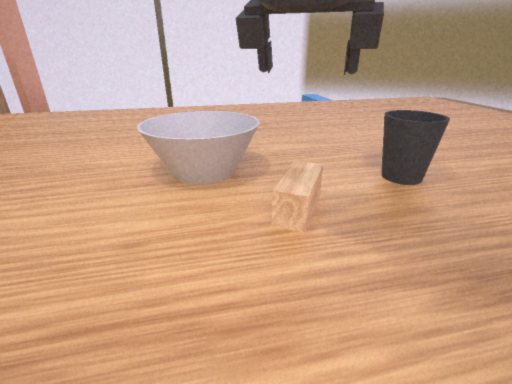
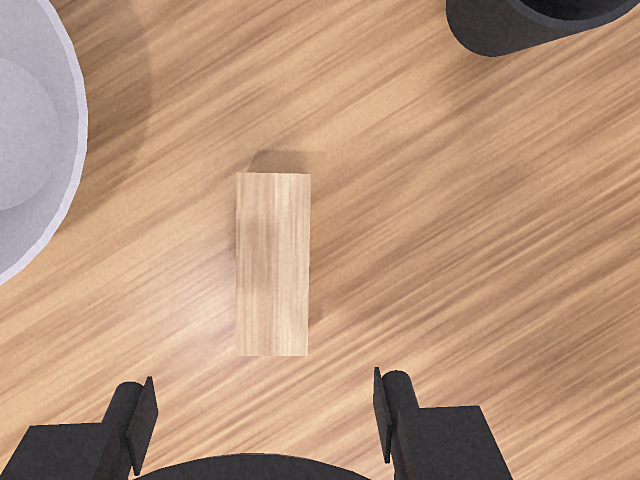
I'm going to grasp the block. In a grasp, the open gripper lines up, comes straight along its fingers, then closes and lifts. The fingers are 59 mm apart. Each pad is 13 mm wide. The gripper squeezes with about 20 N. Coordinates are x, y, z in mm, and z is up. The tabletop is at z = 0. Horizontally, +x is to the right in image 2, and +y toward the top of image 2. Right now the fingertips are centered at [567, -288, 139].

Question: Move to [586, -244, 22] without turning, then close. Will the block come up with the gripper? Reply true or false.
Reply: false
